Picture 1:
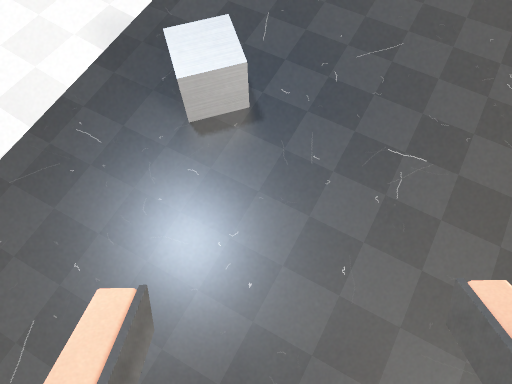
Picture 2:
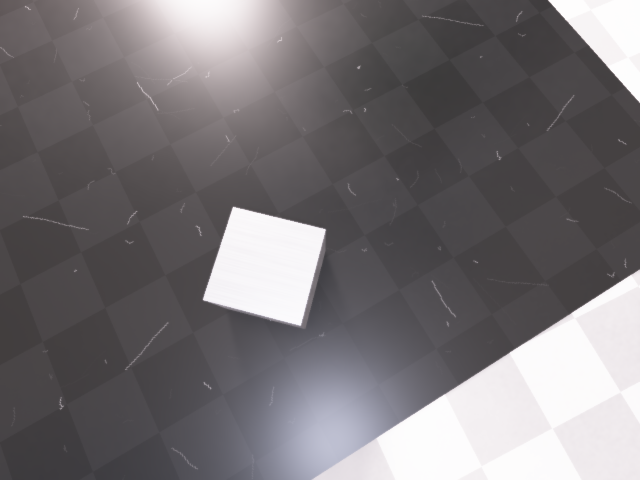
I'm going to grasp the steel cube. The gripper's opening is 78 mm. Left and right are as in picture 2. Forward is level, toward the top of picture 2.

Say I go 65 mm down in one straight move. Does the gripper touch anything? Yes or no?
No
